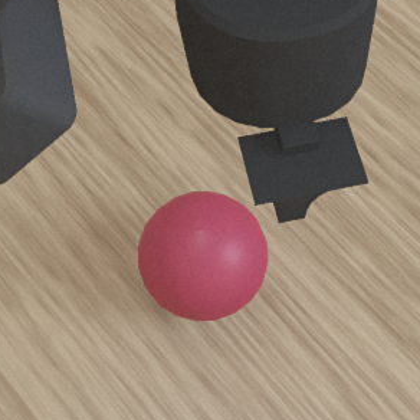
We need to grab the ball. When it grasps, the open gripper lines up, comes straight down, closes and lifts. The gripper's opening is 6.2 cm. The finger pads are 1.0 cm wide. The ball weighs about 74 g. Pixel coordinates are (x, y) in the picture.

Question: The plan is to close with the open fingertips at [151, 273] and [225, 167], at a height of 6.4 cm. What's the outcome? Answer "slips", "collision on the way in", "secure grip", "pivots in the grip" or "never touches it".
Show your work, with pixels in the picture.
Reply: Way in: clear.
Between the pads: nothing. They close 0.2 cm short of it.
Answer: never touches it
